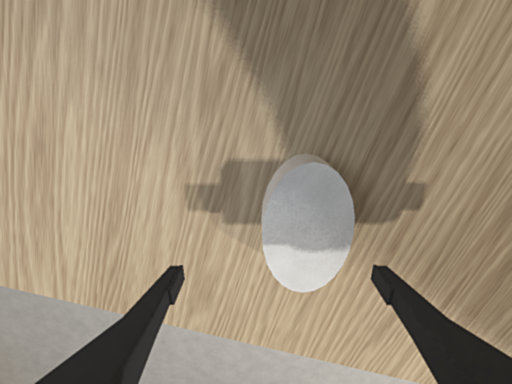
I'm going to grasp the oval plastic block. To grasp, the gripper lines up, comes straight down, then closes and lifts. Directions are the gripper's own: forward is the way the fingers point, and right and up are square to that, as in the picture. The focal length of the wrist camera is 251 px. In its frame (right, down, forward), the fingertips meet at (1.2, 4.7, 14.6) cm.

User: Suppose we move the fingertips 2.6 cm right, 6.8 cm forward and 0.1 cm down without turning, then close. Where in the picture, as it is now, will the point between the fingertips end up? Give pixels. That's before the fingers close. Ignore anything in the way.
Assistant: (302, 221)

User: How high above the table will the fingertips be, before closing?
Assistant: 0.8 cm

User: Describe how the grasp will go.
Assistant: It's held firmly, and lifts cleanly.

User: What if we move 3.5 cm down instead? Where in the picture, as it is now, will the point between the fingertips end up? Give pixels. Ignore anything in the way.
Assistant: (276, 318)
